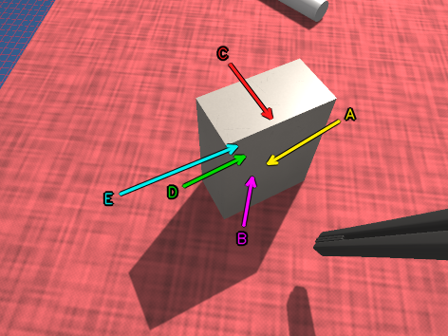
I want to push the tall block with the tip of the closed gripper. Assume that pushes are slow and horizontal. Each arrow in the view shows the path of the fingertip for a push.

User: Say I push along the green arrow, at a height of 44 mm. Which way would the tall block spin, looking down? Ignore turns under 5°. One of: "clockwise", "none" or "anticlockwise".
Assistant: anticlockwise
